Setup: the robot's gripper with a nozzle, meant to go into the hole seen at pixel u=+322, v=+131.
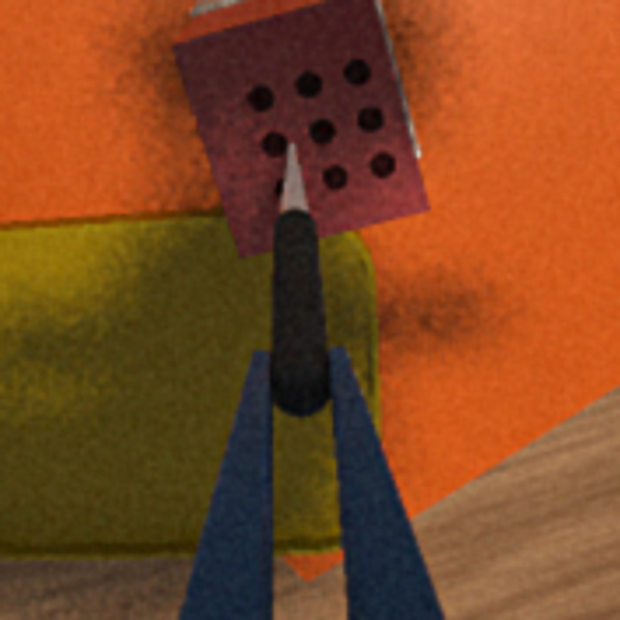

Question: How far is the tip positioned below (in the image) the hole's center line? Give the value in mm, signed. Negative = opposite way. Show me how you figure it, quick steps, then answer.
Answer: Tip at (292, 145), hole at (322, 131)
Gap along the axis ≈ 18.4 mm
Pushed straight in, it lands at (294, 126)
Its miss has a component of 4.8 px up in the image
Scale that way ≈ 3.95 px/mm
Offset = 4.8 / 3.95 = 1.2 mm
Answer: -1.2
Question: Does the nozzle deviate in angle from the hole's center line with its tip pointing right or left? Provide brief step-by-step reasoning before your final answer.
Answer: Tip at (292, 145)
50 mm back along its center line: (294, 218)
If it were straight, that would be at (283, 214)
The difference has a component of 10.9 px right
At about 5.44 px/mm, that's 10.9 / 5.44 = 2.0 mm
Its tail end leans asin(2.0 / 50) = 2° that way, so its tip points left
Answer: Left
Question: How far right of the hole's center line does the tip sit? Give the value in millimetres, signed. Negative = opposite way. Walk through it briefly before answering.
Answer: Tip at (292, 145), hole at (322, 131)
Gap along the axis ≈ 18.4 mm
Pushed straight in, it lands at (294, 126)
Its miss has a component of 28.0 px left
Scale that way ≈ 4.1 px/mm
Offset = 28.0 / 4.1 = 6.8 mm
Answer: -6.8
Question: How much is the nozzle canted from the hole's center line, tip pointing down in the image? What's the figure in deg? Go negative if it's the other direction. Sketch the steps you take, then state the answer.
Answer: Tip at (292, 145)
50 mm back along its center line: (294, 218)
If it were straight, that would be at (283, 214)
The difference has a component of 3.7 px down in the image
At about 5.14 px/mm, that's 3.7 / 5.14 = 0.7 mm
Its tail end leans asin(0.7 / 50) = 1° that way, so its tip points up in the image
Answer: -1
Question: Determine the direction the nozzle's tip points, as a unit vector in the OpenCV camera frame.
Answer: [-0.02, -0.46, 0.89]
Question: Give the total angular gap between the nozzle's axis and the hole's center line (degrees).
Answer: 2
